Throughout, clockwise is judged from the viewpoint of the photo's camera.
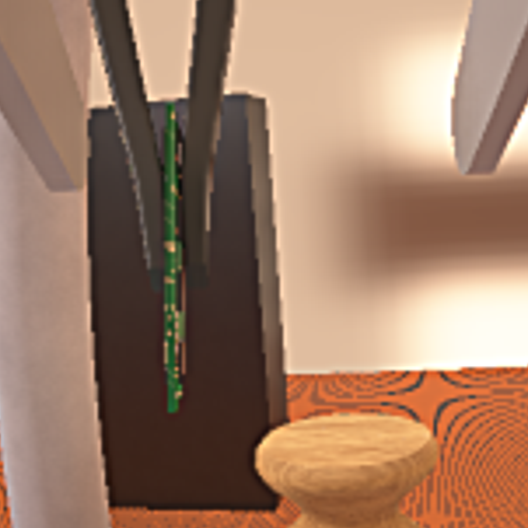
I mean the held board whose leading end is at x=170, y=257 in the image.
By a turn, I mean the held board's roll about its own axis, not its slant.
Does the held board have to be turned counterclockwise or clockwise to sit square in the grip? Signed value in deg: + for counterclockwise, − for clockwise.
+4
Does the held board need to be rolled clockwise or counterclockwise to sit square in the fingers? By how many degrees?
4° counterclockwise
